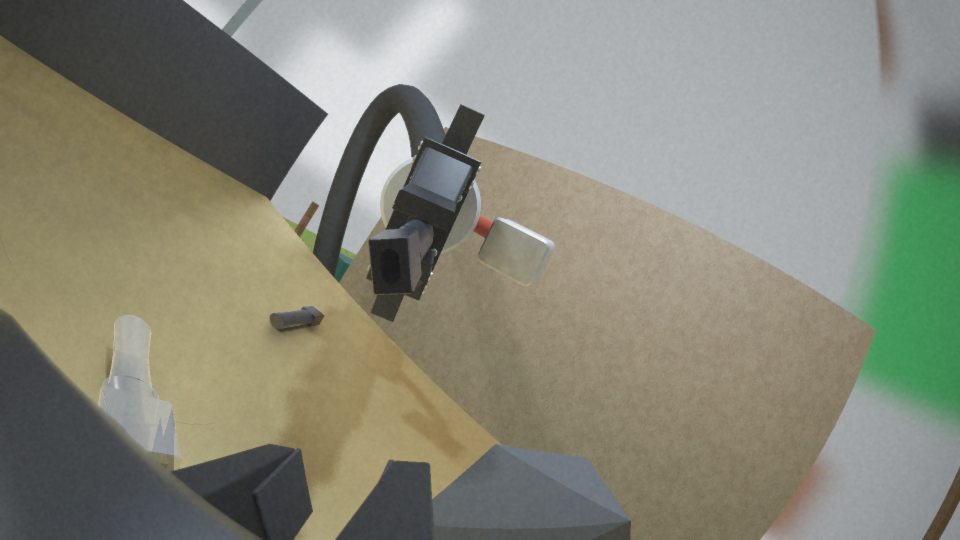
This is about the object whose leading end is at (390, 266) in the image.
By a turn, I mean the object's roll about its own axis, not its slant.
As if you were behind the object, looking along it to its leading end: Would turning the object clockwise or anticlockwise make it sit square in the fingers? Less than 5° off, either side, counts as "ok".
Anticlockwise

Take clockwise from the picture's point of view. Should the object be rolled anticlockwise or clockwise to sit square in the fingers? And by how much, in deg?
27° clockwise
